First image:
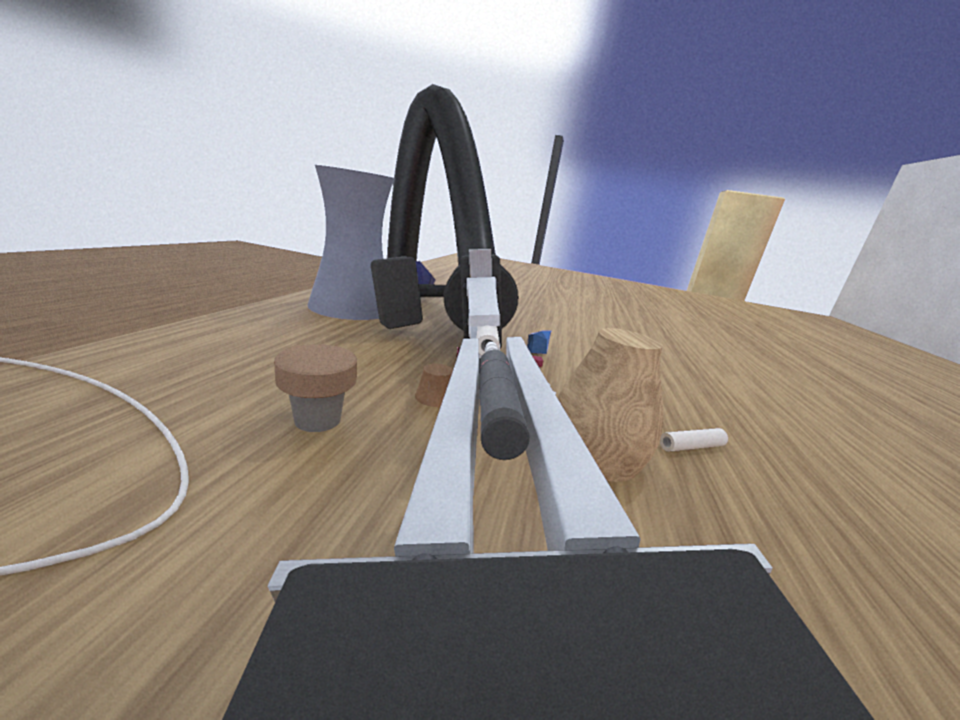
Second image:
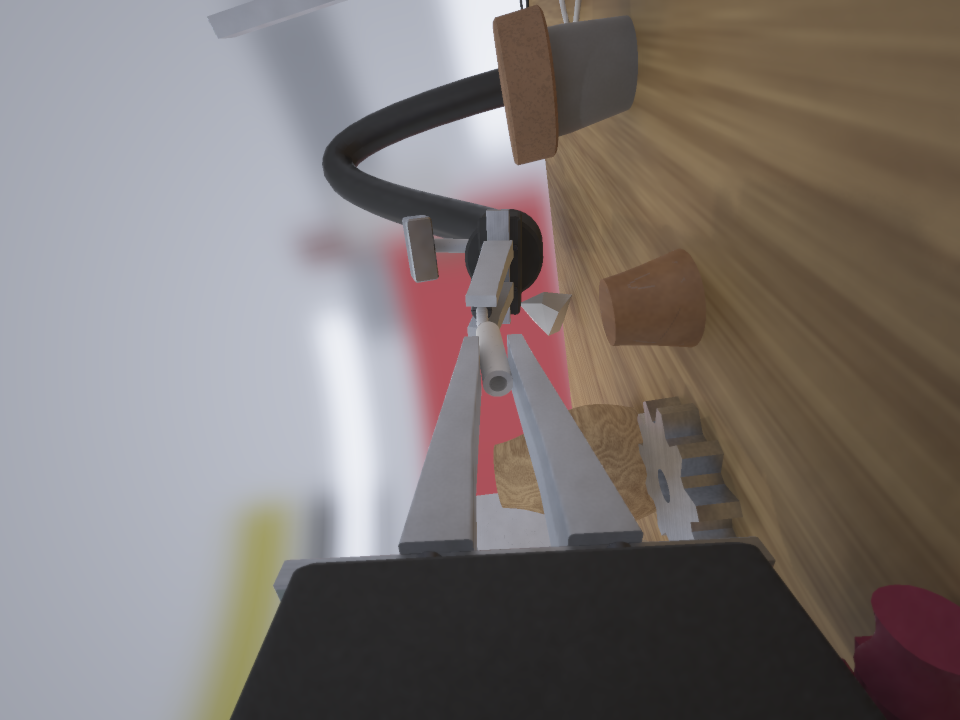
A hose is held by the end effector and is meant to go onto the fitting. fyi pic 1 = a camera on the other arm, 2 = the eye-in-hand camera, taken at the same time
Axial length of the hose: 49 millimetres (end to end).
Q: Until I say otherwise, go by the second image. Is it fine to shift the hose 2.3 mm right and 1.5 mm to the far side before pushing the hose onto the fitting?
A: No. That move goes the wrong way. Tilt the hose's tail end 2° left, pivoting on its leading end. Move the hose 2.3 mm left and 1.5 mm to the far side. Then guide it straight on.
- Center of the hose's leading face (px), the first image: (487,345)
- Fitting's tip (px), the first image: (491,347)
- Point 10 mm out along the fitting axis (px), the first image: (490,341)
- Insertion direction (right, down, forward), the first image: [0.01, 0.30, -0.95]
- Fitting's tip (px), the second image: (483,327)
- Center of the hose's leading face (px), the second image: (487,332)
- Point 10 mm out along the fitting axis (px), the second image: (483,334)
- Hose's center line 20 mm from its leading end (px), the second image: (491,350)
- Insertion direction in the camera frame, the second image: [-0.02, -0.45, 0.89]
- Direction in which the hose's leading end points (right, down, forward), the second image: [-0.06, -0.47, 0.88]
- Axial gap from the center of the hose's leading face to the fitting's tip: 10.9 mm
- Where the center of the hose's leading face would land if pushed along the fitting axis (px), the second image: (487,324)
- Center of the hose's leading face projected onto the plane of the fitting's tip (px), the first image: (488,351)
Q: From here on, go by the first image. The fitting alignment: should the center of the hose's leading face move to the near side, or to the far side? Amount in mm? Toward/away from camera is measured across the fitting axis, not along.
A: 2.0 mm to the near side
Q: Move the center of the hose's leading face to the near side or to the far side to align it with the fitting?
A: Near side
